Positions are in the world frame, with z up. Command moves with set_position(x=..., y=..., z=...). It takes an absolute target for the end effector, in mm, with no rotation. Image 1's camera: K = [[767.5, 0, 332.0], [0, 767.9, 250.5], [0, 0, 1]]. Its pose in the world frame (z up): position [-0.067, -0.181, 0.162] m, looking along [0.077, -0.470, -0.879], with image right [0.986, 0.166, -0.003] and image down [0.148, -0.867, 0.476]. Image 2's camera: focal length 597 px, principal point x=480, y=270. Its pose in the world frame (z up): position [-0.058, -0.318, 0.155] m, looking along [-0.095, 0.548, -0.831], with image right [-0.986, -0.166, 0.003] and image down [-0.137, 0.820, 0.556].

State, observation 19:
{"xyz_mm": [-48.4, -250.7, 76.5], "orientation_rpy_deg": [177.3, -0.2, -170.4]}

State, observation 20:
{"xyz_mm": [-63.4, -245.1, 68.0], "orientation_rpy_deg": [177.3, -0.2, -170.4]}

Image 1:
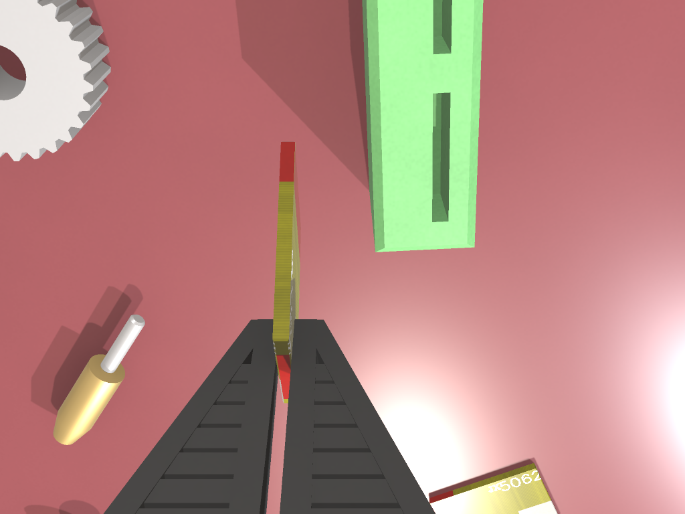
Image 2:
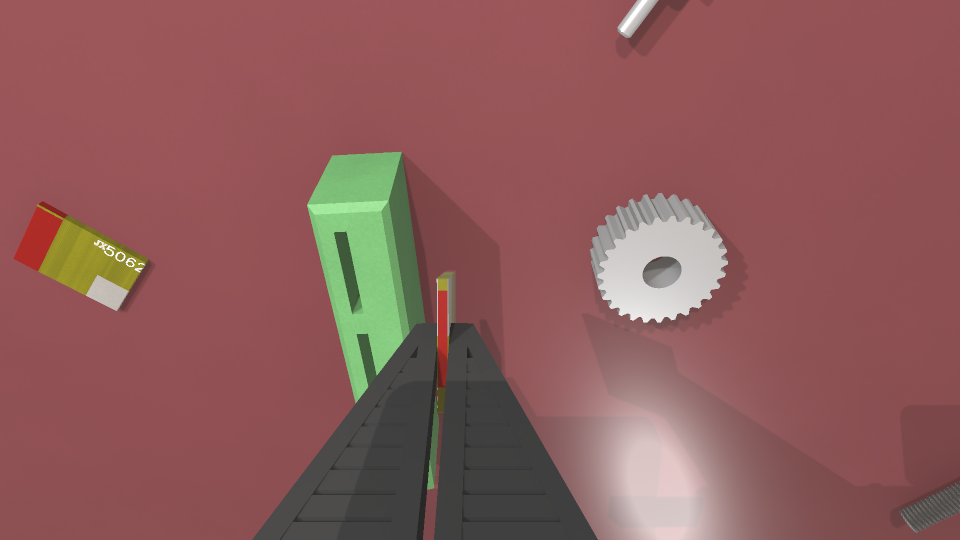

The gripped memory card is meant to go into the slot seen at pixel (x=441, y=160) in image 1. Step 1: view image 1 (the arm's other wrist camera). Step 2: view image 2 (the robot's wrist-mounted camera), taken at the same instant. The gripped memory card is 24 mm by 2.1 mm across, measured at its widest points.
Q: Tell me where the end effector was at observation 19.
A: [-48.4, -250.7, 76.5]

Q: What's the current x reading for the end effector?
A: -63.4 mm

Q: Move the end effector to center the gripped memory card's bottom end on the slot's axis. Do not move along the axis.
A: set_position(x=-37.2, y=-242.6, z=68.0)

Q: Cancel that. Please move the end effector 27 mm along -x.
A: set_position(x=-90.4, y=-245.1, z=68.0)
